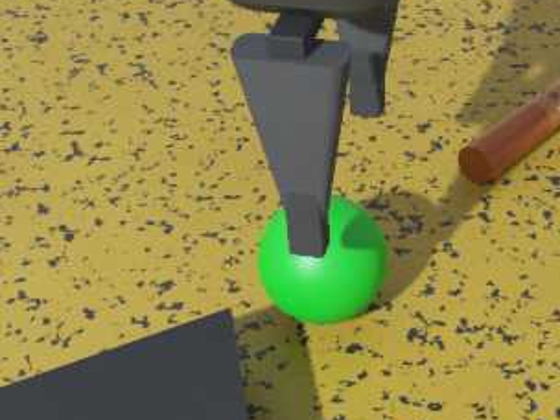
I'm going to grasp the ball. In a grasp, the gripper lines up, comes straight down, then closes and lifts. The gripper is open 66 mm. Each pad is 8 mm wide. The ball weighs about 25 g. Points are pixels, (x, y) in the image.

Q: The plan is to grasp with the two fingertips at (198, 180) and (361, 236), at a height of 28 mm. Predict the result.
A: A finger hits the ball on the way in.
